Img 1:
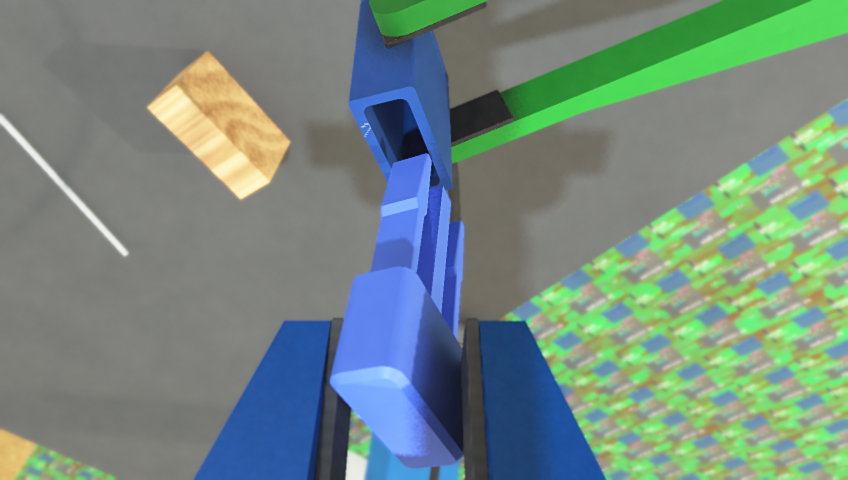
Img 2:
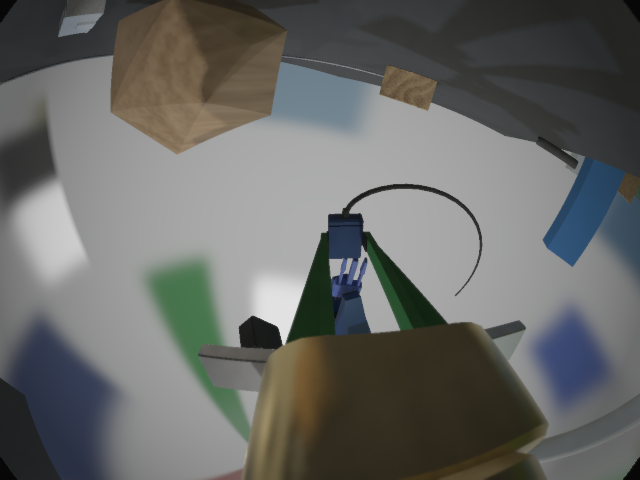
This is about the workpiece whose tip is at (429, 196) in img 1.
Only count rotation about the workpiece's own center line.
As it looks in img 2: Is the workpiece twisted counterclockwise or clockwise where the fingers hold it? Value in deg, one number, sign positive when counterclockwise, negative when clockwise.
-23
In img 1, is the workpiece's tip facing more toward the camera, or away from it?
Away
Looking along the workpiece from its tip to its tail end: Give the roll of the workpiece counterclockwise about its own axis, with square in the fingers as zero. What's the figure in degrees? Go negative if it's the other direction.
-23
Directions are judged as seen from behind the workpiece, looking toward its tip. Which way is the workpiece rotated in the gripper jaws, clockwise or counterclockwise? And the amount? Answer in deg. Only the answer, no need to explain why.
23 degrees counterclockwise
